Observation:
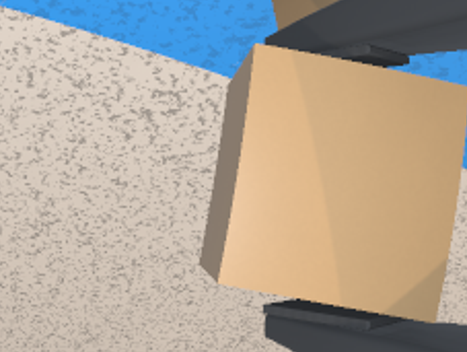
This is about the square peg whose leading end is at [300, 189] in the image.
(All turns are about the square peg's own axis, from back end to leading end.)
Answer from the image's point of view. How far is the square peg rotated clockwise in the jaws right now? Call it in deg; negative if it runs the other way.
9.9
